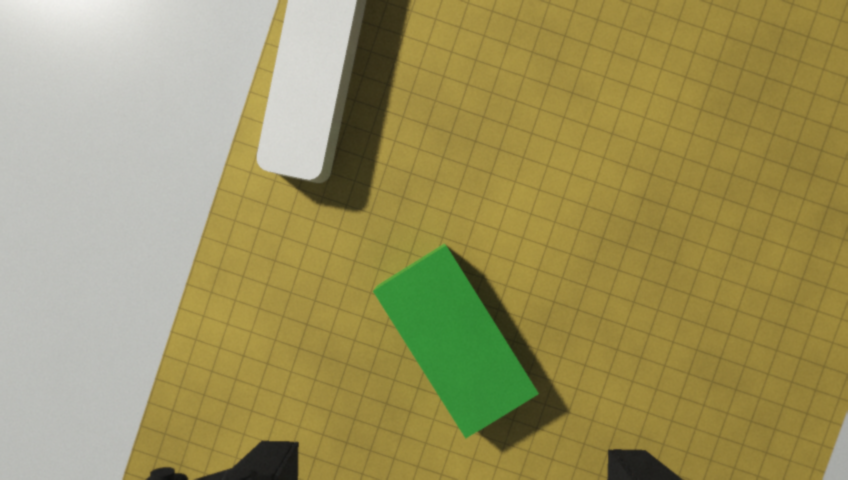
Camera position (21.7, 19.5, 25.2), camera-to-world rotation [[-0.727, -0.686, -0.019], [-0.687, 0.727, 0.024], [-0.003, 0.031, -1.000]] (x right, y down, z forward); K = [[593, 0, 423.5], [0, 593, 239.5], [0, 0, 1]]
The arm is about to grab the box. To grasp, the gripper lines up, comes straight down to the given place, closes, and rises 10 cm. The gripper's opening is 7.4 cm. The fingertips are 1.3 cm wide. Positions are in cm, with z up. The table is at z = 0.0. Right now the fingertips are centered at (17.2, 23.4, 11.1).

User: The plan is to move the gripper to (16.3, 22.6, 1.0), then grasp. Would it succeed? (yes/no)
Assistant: yes

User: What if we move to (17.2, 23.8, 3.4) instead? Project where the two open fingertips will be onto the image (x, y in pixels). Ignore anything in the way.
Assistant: (335, 389) and (535, 394)

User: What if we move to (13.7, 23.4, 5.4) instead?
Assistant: (410, 468) and (630, 473)

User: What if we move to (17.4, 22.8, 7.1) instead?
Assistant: (333, 396) and (574, 402)

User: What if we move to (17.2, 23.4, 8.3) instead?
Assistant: (319, 427) and (577, 433)

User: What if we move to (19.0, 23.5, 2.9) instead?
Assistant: (306, 347) and (502, 352)
